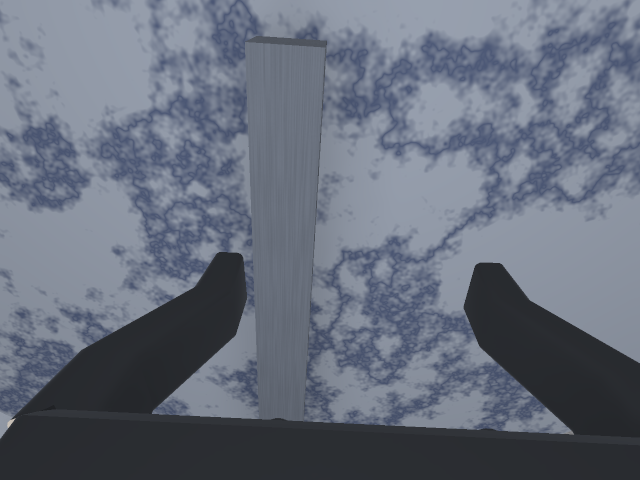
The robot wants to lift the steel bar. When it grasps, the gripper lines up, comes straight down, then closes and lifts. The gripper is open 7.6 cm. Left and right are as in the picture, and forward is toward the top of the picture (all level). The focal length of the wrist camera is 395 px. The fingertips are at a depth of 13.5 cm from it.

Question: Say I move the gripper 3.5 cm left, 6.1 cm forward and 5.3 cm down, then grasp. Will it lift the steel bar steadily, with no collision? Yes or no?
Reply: No
